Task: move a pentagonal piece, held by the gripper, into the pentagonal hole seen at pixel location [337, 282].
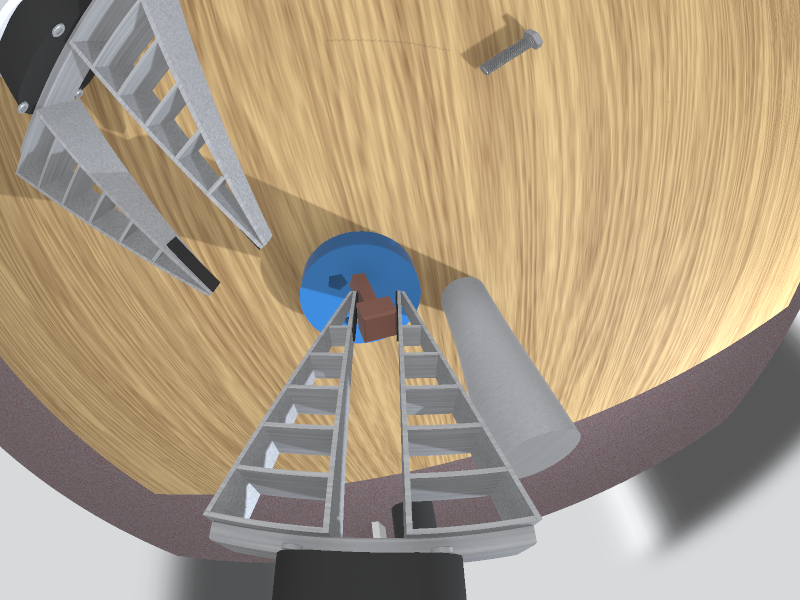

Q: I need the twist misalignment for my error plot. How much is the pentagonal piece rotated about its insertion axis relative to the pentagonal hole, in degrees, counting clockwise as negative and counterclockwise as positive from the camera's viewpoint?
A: -8.1°
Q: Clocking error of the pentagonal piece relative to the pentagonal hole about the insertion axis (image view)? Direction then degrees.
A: CW 8.1 deg
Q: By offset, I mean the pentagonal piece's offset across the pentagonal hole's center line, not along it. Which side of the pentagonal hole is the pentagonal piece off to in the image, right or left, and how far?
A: Right, 11.1 mm
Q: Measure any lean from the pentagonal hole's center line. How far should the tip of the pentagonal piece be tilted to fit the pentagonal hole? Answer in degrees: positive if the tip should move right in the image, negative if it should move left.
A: +12.1°
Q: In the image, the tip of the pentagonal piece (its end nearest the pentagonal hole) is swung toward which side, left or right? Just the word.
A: left
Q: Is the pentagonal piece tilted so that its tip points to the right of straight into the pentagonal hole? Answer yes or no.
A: no
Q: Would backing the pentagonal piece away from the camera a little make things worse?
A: No
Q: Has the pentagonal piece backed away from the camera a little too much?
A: No
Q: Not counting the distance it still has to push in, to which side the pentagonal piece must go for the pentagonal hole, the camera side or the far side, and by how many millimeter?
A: To the far side, 2.5 mm.
